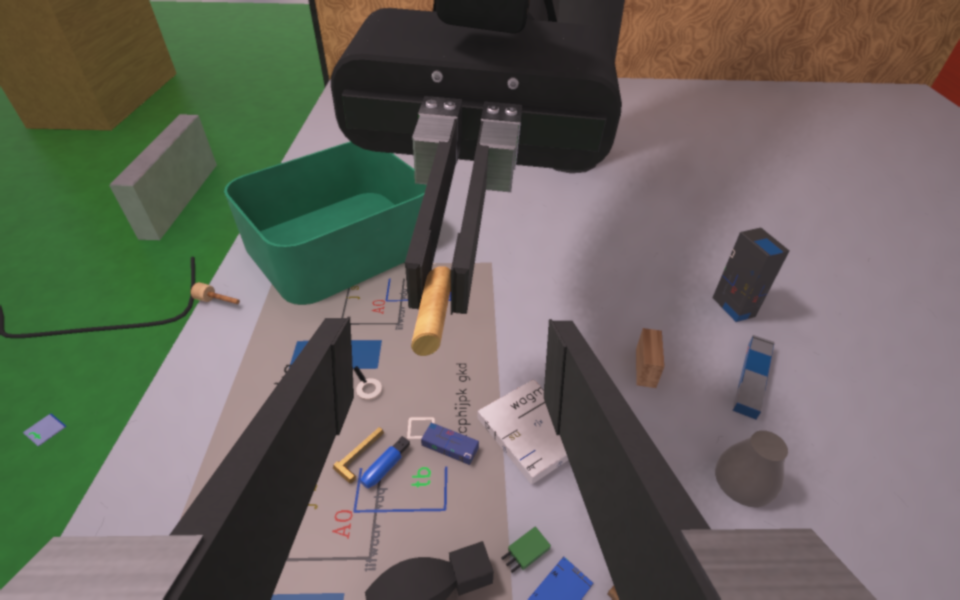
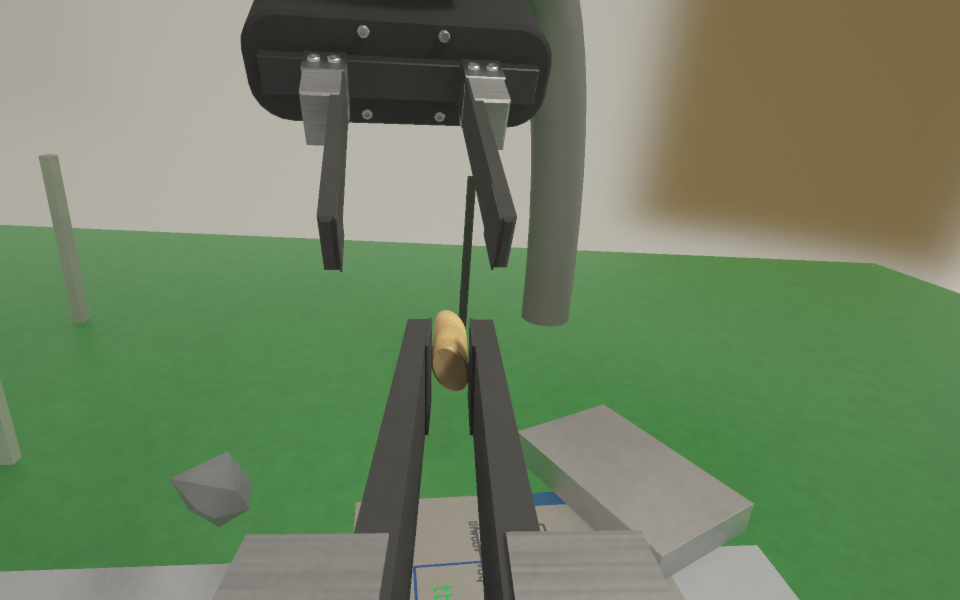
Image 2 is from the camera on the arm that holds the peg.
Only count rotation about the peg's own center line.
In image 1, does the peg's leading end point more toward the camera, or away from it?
toward
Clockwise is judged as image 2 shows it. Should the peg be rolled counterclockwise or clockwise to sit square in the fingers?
clockwise
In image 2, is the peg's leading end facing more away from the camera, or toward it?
away
